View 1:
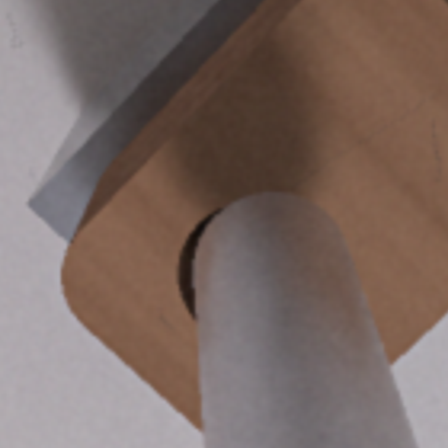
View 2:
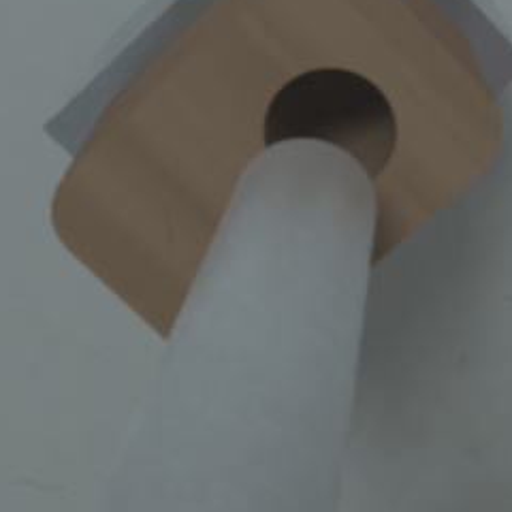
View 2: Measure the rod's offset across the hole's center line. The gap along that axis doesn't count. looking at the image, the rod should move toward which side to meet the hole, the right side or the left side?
the right side
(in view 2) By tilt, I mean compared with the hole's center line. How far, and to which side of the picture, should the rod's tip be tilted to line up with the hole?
4.4° to the left
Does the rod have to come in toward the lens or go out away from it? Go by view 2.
in
